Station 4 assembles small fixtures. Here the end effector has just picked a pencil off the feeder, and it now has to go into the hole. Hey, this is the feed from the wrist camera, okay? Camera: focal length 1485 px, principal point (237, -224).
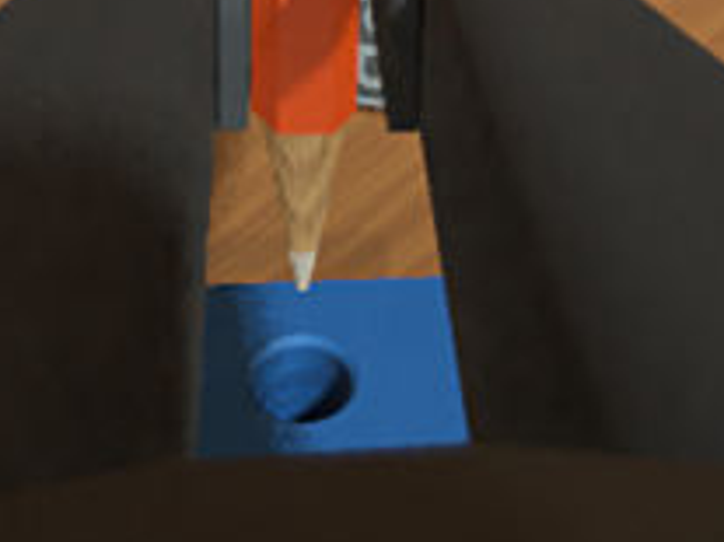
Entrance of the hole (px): (302, 377)
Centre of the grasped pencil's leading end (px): (302, 287)
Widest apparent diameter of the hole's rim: 97 px
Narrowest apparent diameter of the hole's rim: 77 px
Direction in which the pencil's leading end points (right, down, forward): [0.00, 0.95, 0.31]
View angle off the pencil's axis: 53.1°
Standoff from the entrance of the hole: 18 mm
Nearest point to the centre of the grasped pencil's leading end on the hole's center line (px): (296, 256)
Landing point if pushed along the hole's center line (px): (308, 410)
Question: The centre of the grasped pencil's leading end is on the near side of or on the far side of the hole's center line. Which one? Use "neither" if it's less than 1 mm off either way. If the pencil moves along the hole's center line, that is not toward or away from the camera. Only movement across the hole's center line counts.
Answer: Near side
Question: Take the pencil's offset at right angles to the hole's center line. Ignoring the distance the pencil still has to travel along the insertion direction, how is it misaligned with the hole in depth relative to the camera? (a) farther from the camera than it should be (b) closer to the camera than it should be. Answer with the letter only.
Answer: b
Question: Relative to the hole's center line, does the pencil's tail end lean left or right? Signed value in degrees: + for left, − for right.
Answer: -2.8
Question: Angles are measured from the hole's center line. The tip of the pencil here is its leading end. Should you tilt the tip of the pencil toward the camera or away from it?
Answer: away
